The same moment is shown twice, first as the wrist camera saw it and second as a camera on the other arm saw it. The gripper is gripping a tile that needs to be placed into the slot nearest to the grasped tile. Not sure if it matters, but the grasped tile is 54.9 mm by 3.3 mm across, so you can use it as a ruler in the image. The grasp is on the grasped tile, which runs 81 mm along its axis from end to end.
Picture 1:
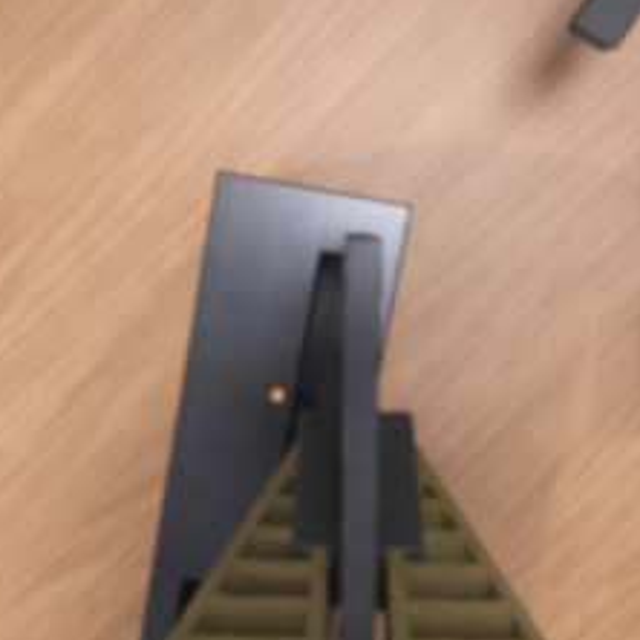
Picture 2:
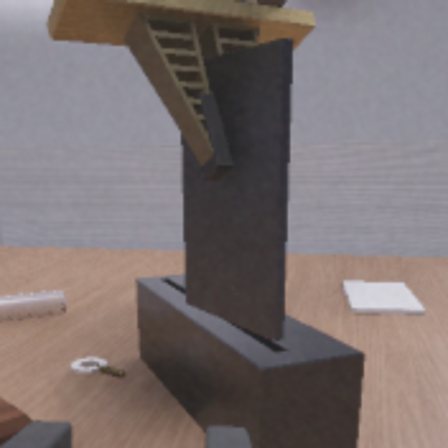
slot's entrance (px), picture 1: (304, 399)
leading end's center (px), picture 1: (353, 384)
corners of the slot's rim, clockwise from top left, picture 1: (320, 250), (342, 254), (289, 543), (268, 539)
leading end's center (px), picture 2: (229, 319)
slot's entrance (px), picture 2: (244, 328)
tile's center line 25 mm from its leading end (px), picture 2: (229, 246)
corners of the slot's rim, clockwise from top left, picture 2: (209, 310), (219, 309), (287, 350), (275, 352)
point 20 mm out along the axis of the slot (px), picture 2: (244, 272)
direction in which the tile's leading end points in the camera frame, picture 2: [0.01, 0.94, 0.33]
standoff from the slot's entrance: 5.4 mm
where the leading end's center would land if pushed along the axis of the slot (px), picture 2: (229, 335)
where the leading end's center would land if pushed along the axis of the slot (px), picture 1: (352, 379)
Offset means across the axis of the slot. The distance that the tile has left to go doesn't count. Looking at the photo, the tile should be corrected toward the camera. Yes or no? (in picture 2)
No
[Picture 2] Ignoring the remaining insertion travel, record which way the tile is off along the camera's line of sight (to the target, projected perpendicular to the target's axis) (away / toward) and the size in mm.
Toward, 8.3 mm
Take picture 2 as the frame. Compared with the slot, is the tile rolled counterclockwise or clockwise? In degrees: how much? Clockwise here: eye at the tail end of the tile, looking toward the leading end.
10° counterclockwise
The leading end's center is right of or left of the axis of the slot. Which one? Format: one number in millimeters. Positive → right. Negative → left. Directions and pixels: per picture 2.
-5.2
